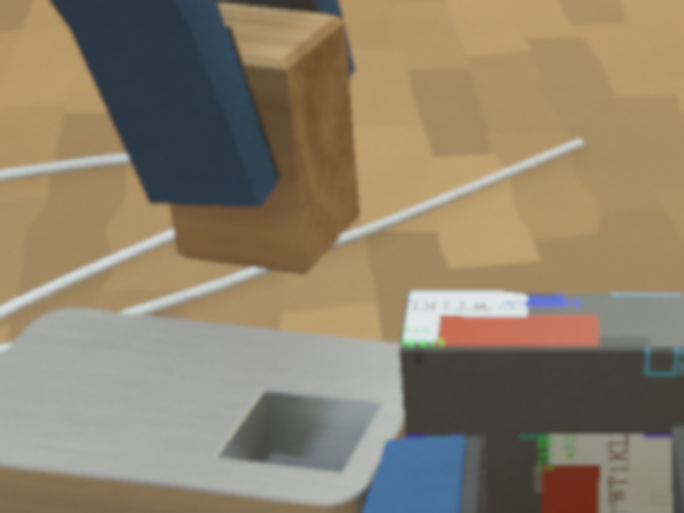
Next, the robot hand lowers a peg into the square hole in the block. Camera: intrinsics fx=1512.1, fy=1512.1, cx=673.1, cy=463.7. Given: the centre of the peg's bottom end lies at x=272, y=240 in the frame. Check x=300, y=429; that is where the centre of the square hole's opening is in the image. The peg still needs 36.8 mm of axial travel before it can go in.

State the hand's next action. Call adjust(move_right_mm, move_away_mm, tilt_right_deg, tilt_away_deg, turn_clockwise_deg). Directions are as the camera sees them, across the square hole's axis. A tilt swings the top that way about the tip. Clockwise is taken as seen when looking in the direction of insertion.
adjust(1.0, 0.8, 0, 0, -4)

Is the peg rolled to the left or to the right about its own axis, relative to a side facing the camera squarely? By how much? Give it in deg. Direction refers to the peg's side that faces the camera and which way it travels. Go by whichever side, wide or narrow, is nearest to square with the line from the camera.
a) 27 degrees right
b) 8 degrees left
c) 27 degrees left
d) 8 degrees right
c

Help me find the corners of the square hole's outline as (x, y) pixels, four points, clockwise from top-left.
x=263, y=389, x=380, y=403, x=341, y=471, x=216, y=456

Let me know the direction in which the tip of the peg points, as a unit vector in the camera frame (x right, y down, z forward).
[-0.04, 0.82, 0.57]

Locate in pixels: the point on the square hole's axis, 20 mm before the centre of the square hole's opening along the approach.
x=289, y=328

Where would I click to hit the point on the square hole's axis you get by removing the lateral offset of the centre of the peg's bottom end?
x=278, y=237

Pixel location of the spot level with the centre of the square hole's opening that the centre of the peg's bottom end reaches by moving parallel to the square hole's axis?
x=294, y=432
